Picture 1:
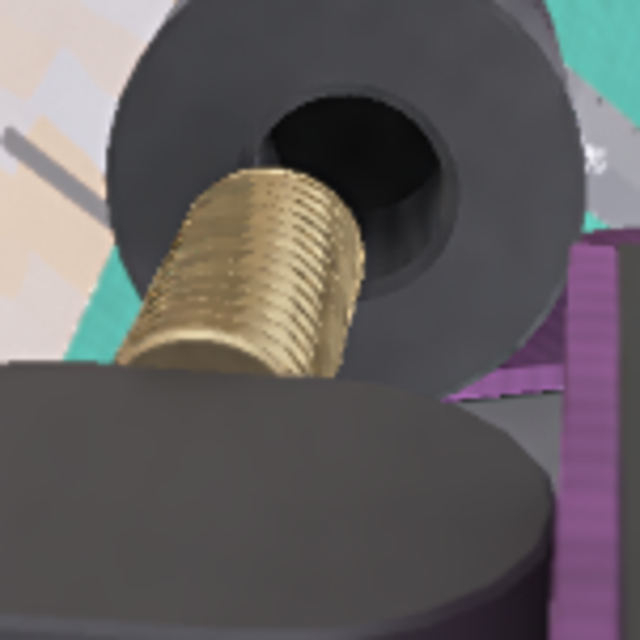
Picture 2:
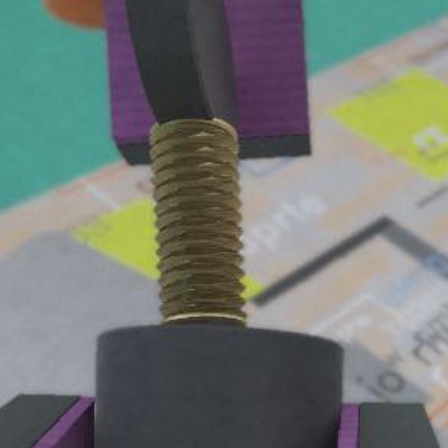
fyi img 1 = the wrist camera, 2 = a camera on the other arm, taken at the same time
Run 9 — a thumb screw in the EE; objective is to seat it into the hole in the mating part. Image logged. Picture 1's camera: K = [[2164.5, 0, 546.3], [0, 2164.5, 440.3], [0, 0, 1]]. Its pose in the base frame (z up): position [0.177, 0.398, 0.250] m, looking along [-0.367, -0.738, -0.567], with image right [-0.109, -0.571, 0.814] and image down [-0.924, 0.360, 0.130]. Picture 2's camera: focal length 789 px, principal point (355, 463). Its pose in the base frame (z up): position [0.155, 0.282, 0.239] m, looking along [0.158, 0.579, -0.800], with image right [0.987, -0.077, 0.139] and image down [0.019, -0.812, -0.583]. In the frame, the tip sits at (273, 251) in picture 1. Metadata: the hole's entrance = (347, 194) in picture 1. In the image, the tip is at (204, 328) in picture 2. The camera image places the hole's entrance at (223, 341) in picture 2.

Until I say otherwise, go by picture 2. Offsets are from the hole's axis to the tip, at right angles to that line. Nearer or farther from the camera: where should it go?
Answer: nearer

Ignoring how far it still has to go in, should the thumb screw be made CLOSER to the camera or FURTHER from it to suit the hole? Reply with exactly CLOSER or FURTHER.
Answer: CLOSER

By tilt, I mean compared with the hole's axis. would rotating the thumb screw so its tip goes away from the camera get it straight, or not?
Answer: yes
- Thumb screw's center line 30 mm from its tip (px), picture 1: (133, 611)
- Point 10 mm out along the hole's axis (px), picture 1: (335, 261)
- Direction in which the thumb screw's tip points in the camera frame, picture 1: [0.03, -0.44, 0.90]
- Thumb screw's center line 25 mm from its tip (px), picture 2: (189, 54)
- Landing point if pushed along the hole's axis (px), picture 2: (204, 345)
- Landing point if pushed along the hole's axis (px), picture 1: (276, 241)
